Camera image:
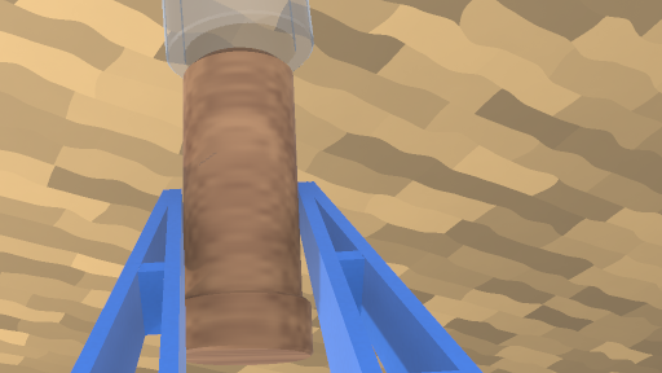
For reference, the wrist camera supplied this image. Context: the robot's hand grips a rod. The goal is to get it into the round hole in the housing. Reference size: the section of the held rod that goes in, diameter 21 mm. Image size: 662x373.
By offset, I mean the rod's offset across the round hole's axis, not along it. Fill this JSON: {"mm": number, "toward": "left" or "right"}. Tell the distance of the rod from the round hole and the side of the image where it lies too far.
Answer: {"mm": 1, "toward": "left"}
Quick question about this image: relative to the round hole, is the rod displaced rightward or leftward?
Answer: It's displaced leftward.
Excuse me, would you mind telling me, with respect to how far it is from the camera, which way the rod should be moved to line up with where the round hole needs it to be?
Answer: Nearer the camera
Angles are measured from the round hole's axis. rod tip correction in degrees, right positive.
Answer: -4
